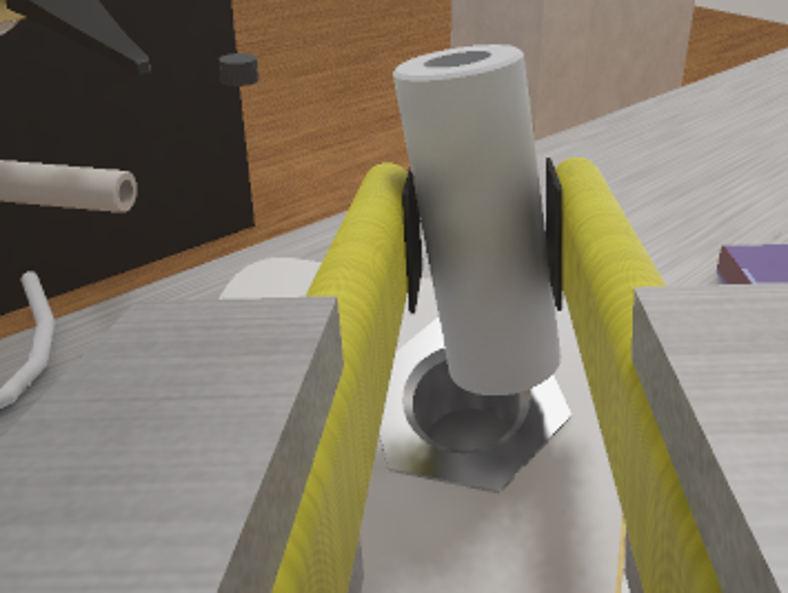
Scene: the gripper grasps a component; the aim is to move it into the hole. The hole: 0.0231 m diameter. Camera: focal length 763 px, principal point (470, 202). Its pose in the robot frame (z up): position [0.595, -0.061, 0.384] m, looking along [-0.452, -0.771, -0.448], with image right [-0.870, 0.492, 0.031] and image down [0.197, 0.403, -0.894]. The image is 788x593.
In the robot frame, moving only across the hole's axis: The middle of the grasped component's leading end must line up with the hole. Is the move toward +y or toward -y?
-y
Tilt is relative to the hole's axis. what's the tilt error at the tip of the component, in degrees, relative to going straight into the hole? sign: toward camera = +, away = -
+21°
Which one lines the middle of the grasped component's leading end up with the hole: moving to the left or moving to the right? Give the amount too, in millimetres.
8 mm left
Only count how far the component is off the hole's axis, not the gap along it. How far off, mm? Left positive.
-8 mm
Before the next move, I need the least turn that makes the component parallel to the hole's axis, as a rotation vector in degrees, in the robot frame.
[-21, 4, 3]
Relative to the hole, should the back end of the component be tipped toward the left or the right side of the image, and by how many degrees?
Toward the right side, 6 degrees
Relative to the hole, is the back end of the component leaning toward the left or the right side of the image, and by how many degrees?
Toward the left side, 6 degrees
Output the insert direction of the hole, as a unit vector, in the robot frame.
[-0.19, -0.20, -0.96]
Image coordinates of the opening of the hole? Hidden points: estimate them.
(466, 395)
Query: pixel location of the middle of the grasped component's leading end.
(504, 360)
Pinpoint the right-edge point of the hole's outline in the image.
(520, 393)
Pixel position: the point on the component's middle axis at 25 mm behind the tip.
(487, 250)
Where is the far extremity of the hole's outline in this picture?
(465, 350)
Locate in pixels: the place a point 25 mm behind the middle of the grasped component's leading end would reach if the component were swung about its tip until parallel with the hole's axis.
(504, 277)
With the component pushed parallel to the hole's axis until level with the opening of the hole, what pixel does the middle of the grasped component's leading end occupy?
(504, 392)
